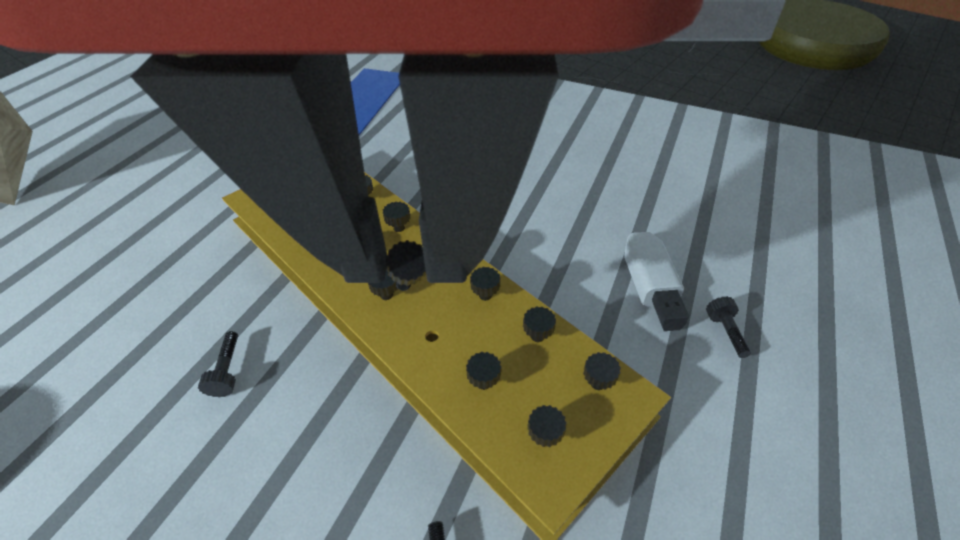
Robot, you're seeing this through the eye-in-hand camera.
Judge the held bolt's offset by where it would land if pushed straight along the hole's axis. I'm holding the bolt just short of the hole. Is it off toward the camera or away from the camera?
It's off toward the camera.

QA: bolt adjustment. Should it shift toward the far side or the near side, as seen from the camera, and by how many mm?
Far side, 2.2 mm

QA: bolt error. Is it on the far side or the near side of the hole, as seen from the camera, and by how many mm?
Near side, 2.2 mm

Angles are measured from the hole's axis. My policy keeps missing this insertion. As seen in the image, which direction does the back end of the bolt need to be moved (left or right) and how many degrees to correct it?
Left, 6 degrees

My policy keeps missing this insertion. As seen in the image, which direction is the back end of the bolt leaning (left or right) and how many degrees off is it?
Right, 6 degrees

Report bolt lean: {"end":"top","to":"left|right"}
{"end":"top","to":"right"}

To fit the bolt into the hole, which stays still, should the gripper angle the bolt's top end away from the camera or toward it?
Angle the top end 28 degrees away from the camera.

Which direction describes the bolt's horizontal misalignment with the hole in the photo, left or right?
Left

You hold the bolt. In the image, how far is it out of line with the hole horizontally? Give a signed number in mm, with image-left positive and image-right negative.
+5.3 mm

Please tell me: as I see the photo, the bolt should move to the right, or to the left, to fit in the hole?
To the right
